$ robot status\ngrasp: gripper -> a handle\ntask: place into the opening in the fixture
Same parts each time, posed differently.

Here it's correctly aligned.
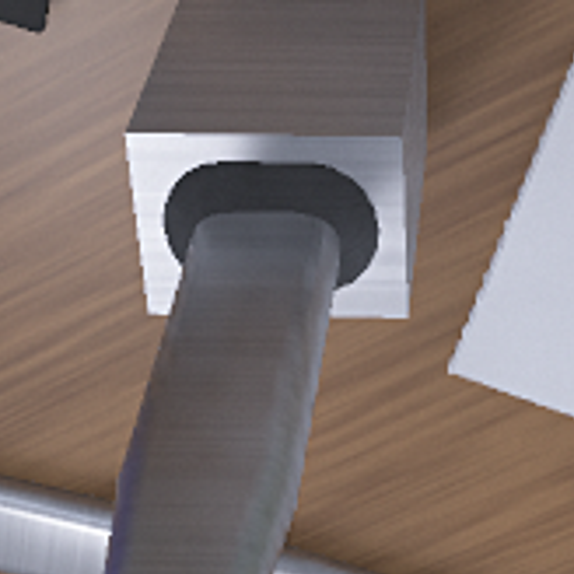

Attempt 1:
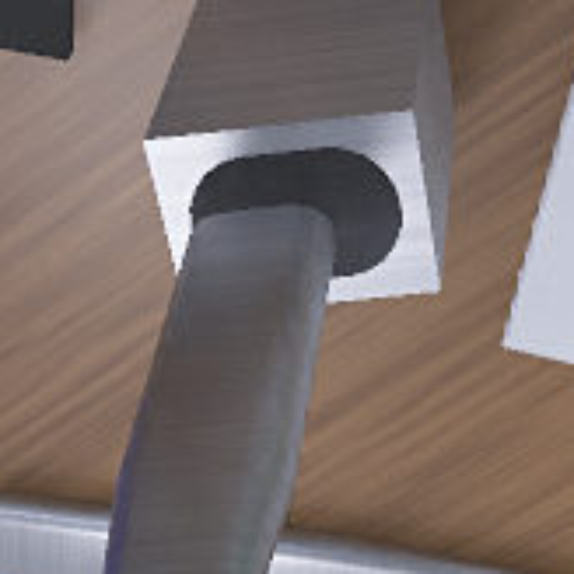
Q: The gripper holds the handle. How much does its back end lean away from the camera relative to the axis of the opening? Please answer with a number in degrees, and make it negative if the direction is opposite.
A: 0
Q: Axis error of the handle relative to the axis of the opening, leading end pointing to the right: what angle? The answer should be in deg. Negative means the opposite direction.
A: 0
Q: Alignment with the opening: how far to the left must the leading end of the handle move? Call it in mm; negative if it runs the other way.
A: -3
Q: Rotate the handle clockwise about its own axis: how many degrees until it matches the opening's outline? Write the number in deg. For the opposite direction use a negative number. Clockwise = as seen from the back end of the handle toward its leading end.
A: 0
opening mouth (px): (296, 217)
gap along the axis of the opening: 4 mm

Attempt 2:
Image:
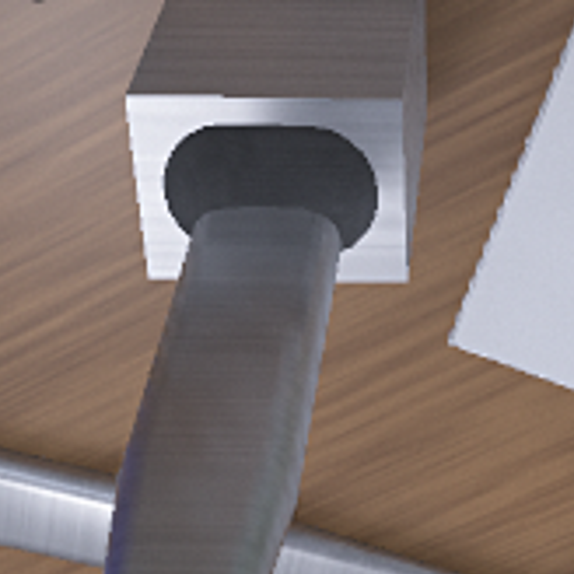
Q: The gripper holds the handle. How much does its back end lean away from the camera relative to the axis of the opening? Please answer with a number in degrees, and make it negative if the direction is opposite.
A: 0
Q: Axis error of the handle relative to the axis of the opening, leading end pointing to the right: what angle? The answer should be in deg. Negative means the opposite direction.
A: 0
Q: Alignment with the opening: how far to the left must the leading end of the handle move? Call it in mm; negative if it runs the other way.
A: 1
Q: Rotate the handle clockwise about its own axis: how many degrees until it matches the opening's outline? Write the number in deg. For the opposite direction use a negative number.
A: 0
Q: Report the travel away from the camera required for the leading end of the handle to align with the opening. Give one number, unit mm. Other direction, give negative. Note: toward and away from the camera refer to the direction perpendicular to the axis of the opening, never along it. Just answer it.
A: -2
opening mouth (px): (271, 192)
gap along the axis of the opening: 4 mm

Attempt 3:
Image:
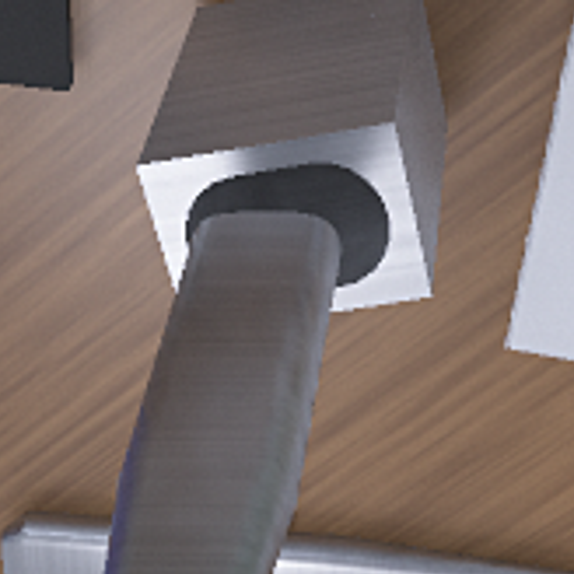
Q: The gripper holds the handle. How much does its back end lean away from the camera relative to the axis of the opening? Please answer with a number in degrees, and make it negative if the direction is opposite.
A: 0
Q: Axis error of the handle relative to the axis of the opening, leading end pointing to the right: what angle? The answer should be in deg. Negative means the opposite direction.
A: 0
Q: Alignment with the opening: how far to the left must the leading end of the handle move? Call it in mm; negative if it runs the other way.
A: -2
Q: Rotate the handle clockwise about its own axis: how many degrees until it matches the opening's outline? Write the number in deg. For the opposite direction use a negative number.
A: -10
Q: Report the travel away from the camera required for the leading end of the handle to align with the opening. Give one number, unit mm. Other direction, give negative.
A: 4
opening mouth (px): (287, 232)
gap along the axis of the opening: 9 mm

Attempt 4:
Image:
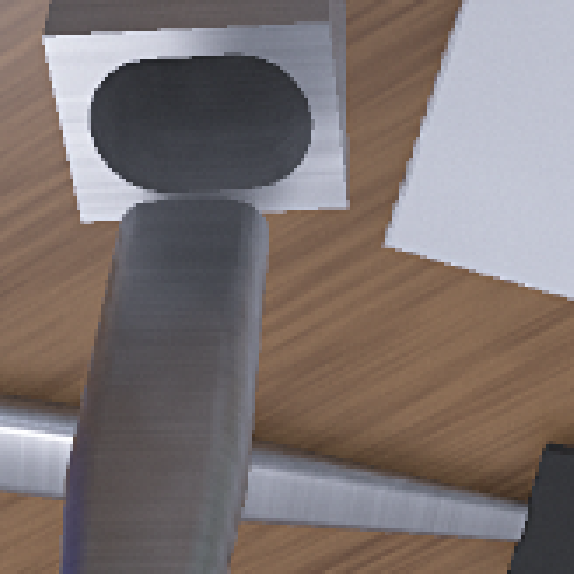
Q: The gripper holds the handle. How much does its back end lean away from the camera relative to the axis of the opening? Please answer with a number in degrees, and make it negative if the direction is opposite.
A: -4
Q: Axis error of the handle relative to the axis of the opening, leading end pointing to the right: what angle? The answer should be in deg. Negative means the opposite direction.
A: 1
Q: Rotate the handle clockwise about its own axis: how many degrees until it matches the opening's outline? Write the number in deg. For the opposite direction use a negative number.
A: -2
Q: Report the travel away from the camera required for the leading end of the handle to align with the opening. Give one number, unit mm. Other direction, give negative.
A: -9
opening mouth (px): (201, 125)
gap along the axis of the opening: 3 mm

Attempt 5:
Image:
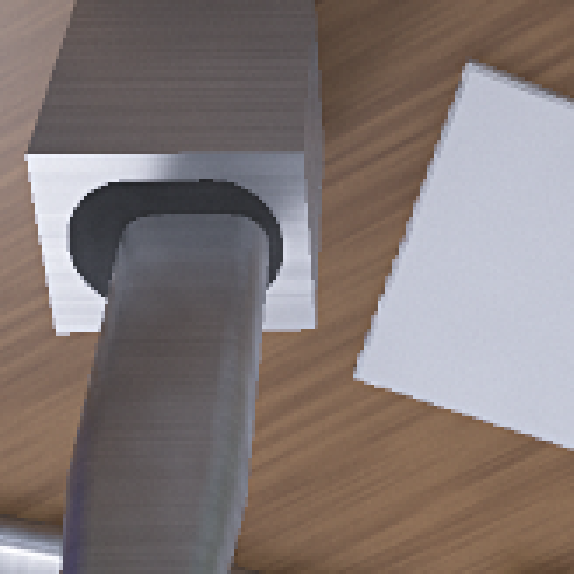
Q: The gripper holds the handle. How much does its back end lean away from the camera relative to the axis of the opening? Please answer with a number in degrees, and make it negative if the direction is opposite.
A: 0
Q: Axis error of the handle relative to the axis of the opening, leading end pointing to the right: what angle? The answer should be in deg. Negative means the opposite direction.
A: 0
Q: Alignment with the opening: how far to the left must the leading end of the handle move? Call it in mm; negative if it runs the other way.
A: 2
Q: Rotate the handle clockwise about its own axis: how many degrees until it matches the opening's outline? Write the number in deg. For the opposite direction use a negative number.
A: 0
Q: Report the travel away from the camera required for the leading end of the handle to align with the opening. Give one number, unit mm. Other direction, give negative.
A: 3
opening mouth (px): (176, 245)
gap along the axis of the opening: 1 mm
